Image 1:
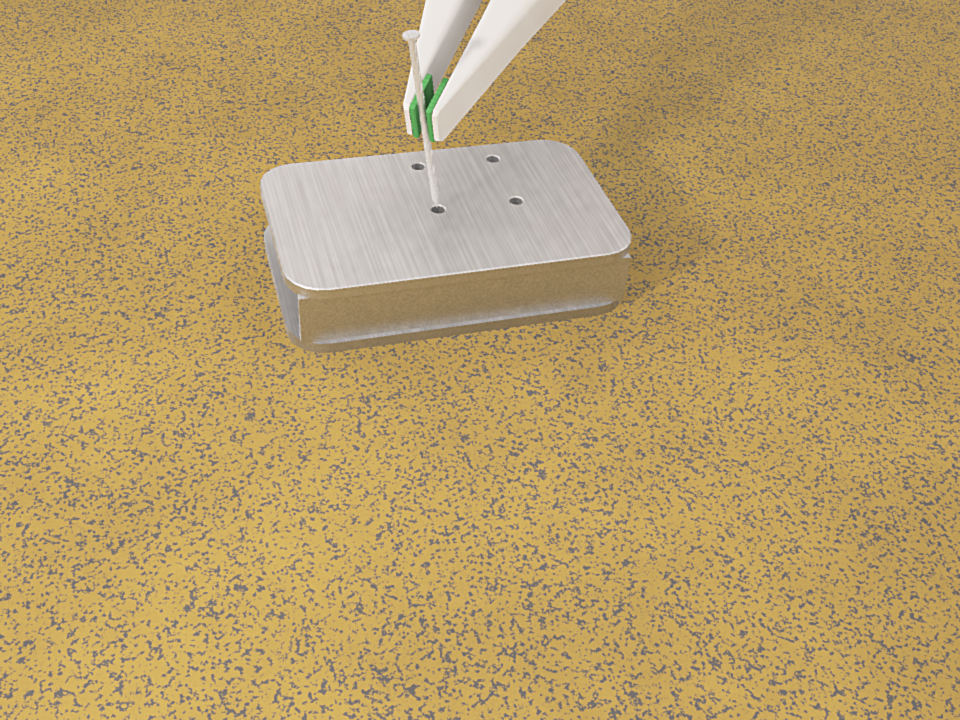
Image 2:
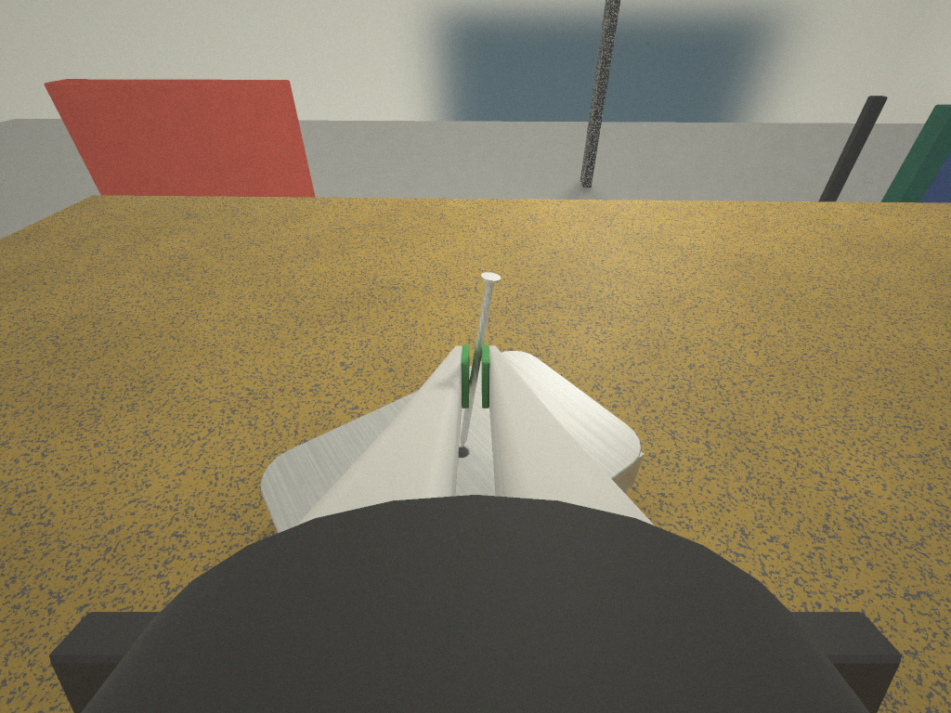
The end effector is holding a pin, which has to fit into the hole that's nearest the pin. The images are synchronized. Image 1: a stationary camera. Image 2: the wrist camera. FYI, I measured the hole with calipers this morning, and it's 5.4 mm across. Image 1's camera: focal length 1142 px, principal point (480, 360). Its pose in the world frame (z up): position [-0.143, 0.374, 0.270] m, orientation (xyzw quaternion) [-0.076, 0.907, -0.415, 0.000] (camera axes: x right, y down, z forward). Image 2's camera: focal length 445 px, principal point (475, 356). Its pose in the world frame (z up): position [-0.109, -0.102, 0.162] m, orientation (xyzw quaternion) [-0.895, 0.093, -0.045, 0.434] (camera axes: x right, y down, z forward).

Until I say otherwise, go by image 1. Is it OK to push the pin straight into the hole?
No. Tilt the pin's back end 9° right, pivoting on its tip. Shift the pin 1.0 mm away from the camera. Then guide it straight in.
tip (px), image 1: (436, 207)
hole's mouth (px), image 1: (438, 208)
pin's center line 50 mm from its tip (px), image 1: (419, 90)
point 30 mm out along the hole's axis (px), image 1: (441, 140)
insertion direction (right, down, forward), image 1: [-0.06, 0.75, 0.66]
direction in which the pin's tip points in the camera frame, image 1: [0.10, 0.73, 0.68]
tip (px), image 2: (462, 447)
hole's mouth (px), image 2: (461, 451)
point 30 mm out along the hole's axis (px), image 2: (460, 395)
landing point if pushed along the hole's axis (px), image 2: (462, 449)
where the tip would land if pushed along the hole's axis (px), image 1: (436, 210)
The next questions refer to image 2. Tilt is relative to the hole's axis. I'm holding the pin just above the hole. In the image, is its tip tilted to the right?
No
